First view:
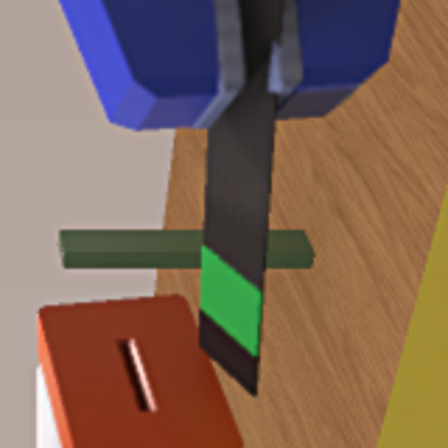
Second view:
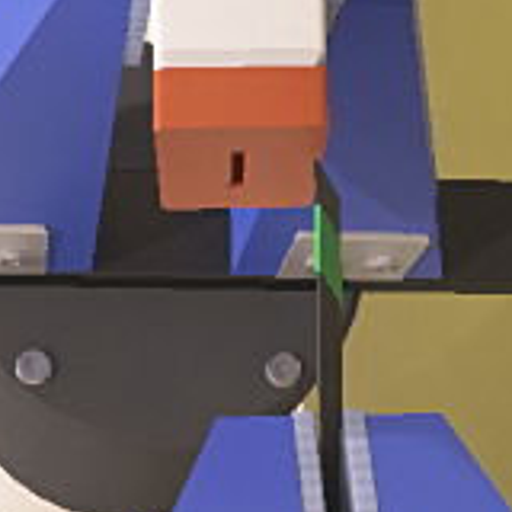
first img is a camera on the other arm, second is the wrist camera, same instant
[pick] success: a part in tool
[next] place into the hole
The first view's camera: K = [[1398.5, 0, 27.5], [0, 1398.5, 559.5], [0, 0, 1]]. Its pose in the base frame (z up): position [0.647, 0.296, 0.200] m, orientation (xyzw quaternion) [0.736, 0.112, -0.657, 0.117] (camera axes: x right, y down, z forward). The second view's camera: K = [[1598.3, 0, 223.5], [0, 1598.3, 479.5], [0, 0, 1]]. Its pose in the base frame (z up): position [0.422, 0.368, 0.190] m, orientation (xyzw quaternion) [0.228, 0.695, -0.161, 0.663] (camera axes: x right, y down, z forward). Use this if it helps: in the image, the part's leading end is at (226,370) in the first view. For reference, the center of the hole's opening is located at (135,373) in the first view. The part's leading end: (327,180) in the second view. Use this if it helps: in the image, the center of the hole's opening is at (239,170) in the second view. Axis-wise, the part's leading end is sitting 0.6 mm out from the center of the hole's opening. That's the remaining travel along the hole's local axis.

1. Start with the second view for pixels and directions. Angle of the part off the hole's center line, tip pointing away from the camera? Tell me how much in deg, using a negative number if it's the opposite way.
5

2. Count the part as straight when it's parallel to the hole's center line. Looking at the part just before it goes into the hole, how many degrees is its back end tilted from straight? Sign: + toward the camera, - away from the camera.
+5°

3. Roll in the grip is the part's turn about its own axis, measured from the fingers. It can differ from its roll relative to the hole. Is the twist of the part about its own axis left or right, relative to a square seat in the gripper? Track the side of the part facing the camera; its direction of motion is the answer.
left

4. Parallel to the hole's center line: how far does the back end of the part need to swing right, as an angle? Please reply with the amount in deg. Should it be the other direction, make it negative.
1

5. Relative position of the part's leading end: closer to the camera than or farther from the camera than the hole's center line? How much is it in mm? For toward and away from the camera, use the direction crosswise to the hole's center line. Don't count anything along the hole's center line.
farther, 2.0 mm

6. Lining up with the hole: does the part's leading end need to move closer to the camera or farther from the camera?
closer

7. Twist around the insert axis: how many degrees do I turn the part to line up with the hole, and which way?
16°, clockwise

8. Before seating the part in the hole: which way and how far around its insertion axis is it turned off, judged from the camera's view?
counterclockwise 16°
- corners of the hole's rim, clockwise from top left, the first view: (119,341), (129,340), (152,408), (141,409)
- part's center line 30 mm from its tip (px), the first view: (245,23)
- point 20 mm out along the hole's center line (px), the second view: (244,396)
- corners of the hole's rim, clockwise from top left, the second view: (234,152), (246,152), (243,187), (232,187)
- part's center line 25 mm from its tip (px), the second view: (331,457)
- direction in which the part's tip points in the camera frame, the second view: [0.00, -0.98, 0.20]
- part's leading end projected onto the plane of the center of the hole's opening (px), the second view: (327,174)
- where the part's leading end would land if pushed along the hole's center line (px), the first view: (226,375)

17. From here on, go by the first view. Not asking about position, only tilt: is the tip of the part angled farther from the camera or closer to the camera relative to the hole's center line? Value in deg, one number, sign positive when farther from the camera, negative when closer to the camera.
-5

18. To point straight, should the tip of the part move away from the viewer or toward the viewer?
away

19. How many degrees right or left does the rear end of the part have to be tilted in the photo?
3° right.

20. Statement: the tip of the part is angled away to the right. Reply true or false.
true
